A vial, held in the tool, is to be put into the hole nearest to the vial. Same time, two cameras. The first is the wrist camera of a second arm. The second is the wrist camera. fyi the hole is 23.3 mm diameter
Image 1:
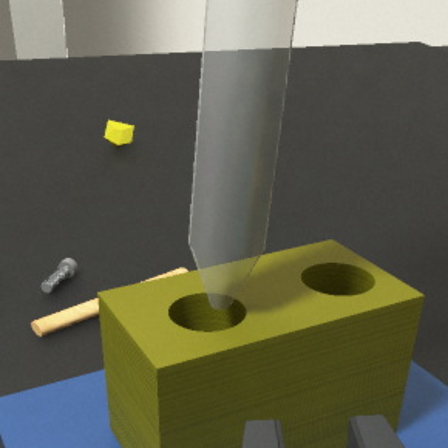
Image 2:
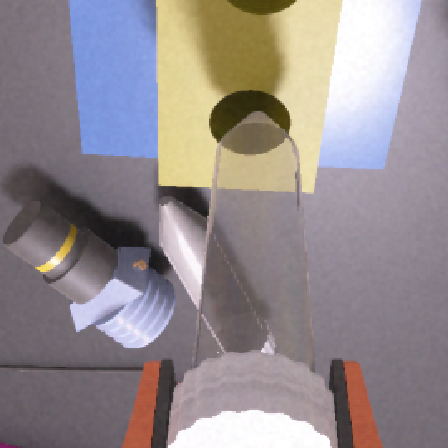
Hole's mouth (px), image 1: [207, 311]
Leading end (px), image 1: [220, 305]
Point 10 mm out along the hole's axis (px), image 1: [207, 281]
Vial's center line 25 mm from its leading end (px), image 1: [228, 224]
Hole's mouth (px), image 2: [250, 123]
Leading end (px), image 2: [257, 119]
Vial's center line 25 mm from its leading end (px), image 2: [257, 171]
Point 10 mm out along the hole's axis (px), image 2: [249, 145]
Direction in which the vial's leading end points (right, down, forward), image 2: [0.02, -0.47, 0.88]
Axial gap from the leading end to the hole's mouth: 2.1 mm
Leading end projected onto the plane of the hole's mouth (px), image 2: [257, 114]
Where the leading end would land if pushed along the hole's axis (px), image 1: [220, 311]
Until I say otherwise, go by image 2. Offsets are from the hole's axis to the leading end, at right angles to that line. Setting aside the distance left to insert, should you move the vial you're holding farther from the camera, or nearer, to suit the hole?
Farther
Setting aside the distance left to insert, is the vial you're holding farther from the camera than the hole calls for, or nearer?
Nearer
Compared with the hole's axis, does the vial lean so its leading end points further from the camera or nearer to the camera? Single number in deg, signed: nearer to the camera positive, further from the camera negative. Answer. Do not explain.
-6
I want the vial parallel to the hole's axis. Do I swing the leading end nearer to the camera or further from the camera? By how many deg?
Nearer, 6°
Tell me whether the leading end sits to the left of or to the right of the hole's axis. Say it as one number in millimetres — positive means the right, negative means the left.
2.2
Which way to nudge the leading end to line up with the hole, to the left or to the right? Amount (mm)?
Left, 2.2 mm
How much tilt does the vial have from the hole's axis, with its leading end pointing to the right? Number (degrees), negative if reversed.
1
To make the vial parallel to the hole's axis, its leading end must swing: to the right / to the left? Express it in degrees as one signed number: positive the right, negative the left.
-1
